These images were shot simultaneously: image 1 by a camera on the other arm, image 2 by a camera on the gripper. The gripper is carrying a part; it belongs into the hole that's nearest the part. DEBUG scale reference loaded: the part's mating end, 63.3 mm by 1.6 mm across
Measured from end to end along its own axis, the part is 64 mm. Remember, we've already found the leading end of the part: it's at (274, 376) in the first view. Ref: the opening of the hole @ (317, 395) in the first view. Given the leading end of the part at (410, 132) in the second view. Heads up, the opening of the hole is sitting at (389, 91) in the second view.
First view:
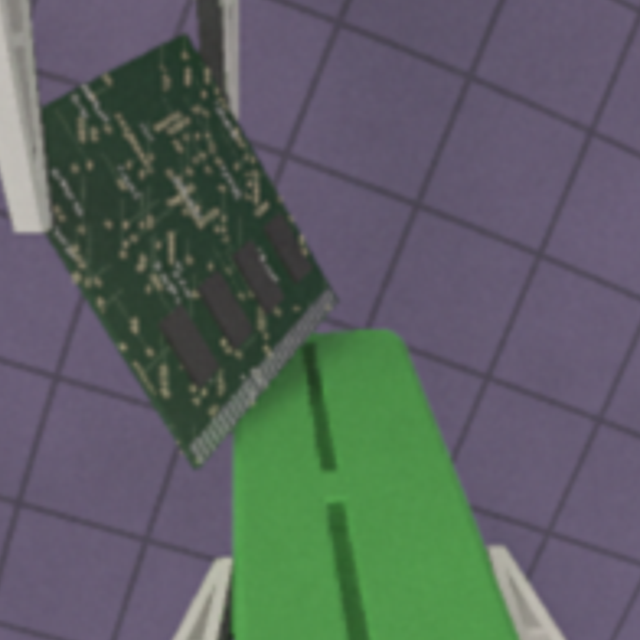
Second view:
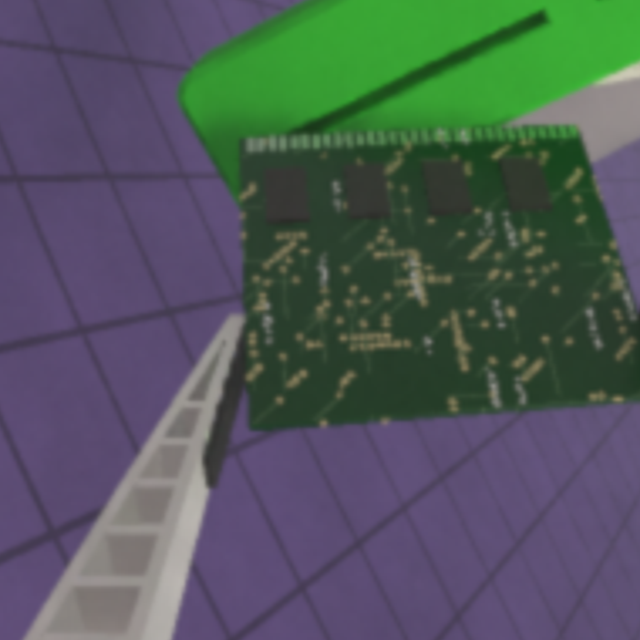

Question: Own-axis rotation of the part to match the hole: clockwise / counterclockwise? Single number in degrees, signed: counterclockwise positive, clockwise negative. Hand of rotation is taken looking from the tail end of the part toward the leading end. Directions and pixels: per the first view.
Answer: 28
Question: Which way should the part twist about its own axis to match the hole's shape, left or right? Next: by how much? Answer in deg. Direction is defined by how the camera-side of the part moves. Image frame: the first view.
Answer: Right, 28°
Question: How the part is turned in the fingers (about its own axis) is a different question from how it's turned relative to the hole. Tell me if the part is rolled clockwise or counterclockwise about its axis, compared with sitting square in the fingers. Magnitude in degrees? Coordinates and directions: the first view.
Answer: Clockwise, 5°
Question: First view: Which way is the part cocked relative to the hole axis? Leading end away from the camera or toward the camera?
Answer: Toward
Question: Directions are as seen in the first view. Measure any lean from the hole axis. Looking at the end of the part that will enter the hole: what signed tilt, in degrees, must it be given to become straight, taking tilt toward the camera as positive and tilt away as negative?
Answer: -4°
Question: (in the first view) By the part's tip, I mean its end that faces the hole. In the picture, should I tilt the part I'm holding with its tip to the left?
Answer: Yes
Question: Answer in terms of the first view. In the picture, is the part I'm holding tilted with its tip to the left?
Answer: No
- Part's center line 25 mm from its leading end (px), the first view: (207, 262)
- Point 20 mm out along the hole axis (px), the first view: (312, 294)
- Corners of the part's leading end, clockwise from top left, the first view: (331, 306), (337, 304), (203, 464), (196, 466)
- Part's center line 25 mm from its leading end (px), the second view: (427, 227)
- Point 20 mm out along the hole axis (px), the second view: (384, 119)
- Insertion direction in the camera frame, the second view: [-0.03, -0.44, 0.90]
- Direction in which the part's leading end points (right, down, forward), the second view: [-0.15, -0.77, 0.62]
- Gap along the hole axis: 4.9 mm
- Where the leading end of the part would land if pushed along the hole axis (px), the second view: (411, 125)
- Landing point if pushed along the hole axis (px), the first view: (276, 400)
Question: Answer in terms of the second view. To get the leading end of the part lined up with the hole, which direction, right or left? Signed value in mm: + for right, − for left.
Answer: -4.9
